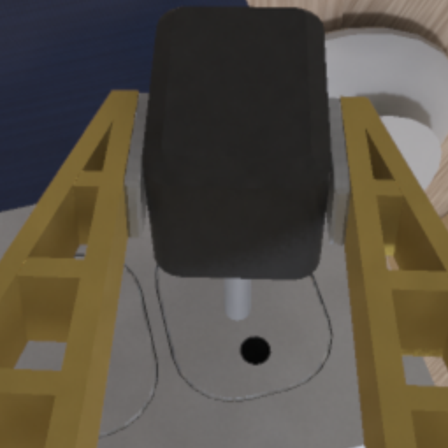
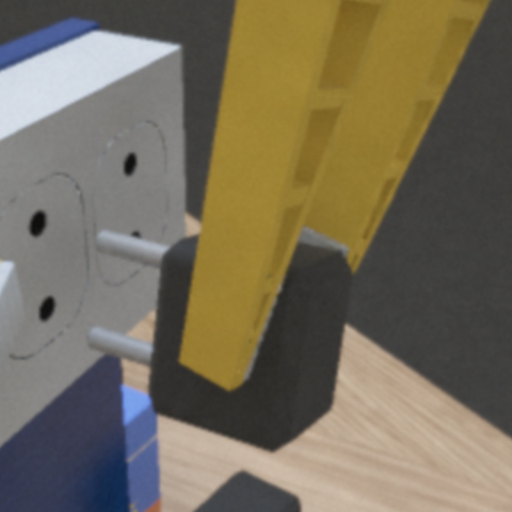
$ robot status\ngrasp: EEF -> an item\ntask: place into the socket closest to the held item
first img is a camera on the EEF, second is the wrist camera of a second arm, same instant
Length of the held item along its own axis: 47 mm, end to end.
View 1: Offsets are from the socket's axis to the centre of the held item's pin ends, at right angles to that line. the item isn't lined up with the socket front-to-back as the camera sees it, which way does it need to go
forward, toward the camera
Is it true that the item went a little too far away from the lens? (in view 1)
Yes
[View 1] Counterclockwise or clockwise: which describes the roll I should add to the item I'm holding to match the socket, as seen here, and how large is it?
Counterclockwise, 16°.
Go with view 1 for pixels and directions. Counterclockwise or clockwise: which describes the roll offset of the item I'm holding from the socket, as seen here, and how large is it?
Clockwise, 16°.
